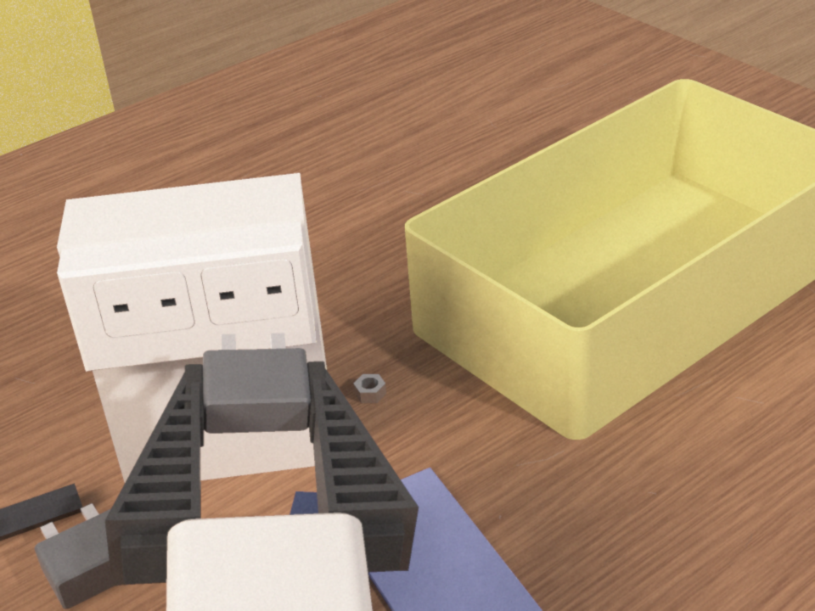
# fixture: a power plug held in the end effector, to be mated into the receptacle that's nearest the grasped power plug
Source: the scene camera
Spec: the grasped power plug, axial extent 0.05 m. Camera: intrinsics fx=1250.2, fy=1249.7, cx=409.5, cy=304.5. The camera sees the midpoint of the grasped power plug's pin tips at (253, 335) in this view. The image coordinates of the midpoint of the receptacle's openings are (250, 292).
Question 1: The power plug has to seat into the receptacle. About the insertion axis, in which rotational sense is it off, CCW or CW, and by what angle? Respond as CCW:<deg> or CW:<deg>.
CW:9
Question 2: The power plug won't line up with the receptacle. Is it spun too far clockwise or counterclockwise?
It's spun 9° too far clockwise.
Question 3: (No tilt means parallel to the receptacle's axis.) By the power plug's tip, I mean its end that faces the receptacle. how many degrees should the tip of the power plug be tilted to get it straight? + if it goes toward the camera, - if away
-6°
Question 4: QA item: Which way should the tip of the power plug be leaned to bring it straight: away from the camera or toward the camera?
The tip should be leaned 6° away from the camera.
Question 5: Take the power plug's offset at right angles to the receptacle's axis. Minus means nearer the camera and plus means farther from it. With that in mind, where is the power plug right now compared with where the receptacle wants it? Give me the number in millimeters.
+5 mm
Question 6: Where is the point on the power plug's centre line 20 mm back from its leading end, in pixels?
(254, 367)
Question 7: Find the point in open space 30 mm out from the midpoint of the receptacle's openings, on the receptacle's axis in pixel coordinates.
(251, 332)
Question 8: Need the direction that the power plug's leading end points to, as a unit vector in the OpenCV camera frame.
[-0.13, -0.68, 0.72]
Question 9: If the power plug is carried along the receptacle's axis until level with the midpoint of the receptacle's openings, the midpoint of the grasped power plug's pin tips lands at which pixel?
(252, 300)
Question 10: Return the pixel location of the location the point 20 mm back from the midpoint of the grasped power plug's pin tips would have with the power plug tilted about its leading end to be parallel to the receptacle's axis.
(253, 364)
